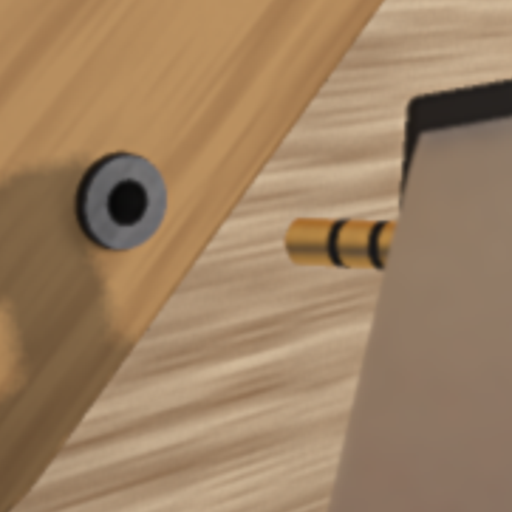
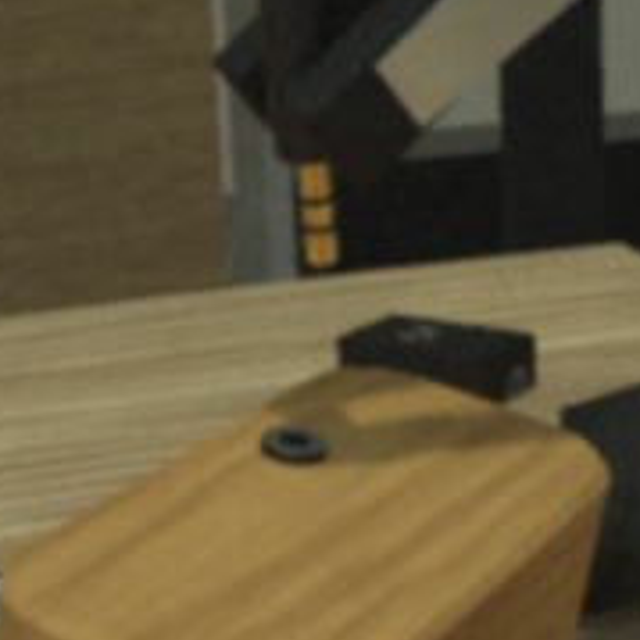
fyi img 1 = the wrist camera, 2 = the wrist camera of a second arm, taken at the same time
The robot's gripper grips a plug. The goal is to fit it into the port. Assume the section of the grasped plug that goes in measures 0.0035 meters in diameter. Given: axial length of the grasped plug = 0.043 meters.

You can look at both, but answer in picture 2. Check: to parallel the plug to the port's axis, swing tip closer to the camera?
Yes
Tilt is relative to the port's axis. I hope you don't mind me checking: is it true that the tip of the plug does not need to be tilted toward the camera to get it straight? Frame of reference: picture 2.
No
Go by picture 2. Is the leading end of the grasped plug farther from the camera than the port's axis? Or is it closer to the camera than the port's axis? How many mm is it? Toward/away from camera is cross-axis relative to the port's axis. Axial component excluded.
0.1 mm closer
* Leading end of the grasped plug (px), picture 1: (294, 241)
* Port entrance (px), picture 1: (127, 202)
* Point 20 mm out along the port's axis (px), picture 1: (272, 236)
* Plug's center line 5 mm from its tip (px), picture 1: (350, 243)
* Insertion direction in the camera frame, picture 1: [-0.66, -0.11, 0.74]
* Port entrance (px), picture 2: (294, 440)
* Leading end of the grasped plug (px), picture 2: (323, 260)
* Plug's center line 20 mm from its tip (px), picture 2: (307, 99)
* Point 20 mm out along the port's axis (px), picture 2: (320, 282)
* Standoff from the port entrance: 22.7 mm
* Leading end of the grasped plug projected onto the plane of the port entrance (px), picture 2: (294, 440)
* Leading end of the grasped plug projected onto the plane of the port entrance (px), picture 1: (127, 202)
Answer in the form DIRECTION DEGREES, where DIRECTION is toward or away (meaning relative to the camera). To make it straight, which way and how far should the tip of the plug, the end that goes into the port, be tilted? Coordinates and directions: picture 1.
away 14
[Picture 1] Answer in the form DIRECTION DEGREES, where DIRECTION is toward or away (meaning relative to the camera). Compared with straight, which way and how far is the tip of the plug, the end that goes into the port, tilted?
toward 14
